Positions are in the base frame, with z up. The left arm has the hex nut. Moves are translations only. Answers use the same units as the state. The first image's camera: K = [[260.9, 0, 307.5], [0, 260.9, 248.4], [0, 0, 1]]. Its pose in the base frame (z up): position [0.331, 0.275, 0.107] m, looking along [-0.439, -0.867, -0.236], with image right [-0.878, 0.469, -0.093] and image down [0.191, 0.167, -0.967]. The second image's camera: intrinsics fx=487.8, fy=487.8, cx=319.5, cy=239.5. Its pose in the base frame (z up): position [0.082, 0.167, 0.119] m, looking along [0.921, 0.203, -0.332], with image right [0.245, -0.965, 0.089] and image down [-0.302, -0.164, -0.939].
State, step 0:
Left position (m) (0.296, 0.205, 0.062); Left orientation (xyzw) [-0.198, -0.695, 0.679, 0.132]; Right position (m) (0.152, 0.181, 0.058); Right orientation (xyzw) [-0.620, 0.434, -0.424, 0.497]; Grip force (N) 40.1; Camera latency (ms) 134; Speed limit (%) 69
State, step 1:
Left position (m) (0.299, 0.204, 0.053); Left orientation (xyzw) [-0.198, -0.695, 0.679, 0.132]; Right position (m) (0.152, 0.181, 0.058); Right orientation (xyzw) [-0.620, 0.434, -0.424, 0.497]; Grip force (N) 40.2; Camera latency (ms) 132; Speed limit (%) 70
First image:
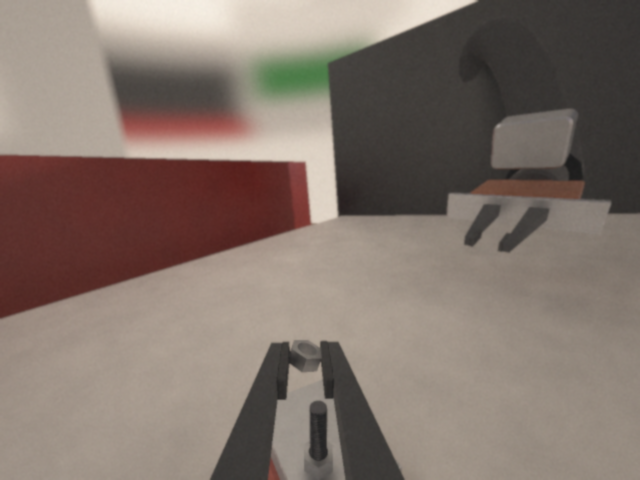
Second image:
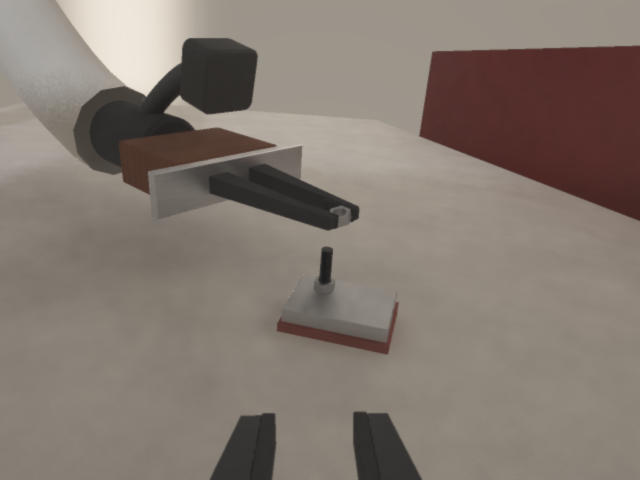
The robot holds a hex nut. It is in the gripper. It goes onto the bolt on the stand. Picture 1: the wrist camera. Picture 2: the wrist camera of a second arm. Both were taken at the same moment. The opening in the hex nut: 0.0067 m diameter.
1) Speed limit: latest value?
70%
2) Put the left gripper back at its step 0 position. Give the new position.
(0.296, 0.205, 0.062)
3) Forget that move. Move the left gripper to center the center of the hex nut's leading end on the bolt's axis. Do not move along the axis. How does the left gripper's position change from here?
(-0.003, 0.005, 0.000)
